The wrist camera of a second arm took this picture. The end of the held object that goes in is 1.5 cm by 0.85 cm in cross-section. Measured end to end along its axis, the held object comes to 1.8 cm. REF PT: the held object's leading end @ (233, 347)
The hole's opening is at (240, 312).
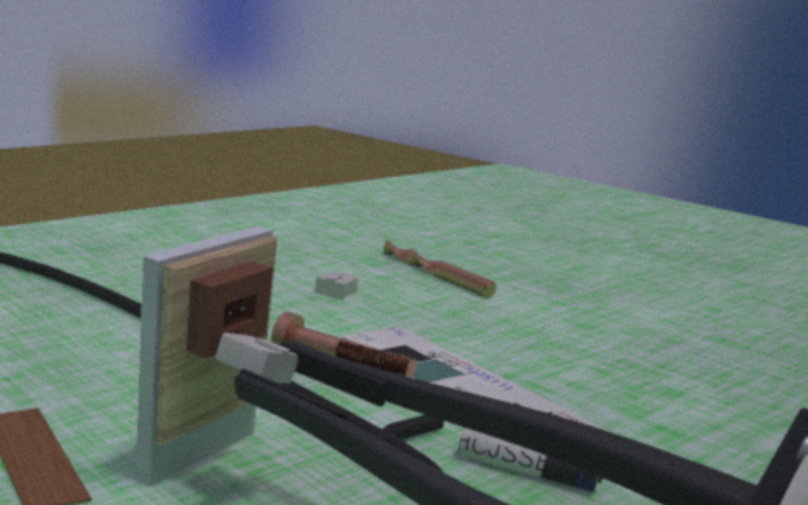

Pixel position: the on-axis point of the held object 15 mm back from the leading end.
(271, 364)
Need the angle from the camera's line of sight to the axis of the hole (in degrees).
55°
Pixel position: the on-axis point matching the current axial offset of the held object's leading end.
(246, 314)
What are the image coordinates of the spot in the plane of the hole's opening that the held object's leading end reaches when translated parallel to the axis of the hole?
(226, 344)
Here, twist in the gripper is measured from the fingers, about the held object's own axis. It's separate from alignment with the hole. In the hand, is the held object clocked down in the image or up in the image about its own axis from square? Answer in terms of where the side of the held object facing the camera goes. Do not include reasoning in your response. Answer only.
up
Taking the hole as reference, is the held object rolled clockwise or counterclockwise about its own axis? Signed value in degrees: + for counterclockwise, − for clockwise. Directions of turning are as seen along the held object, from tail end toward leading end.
-19
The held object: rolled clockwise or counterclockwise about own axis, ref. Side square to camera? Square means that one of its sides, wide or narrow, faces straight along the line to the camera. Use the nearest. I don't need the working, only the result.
counterclockwise
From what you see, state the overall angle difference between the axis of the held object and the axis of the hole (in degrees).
2°
